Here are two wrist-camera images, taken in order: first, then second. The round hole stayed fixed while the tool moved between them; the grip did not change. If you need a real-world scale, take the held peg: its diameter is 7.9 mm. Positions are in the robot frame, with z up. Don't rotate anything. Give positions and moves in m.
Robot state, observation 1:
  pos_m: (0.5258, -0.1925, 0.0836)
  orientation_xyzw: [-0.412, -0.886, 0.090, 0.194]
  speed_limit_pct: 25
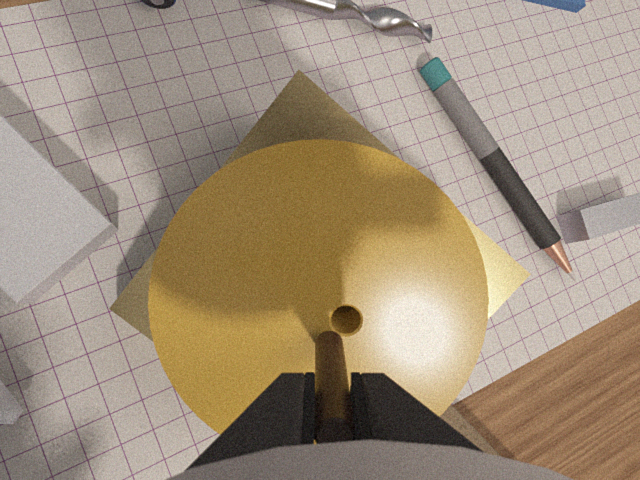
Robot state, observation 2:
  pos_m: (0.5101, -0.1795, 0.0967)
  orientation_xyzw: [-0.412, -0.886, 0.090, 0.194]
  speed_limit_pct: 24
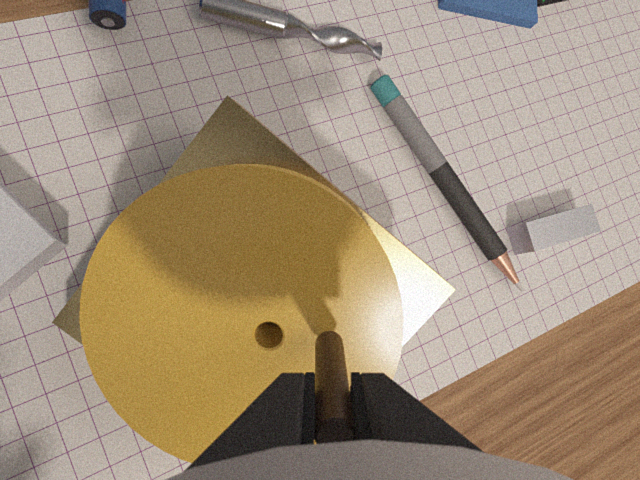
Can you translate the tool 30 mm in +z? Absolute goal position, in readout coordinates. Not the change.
(0.5101, -0.1795, 0.1267)
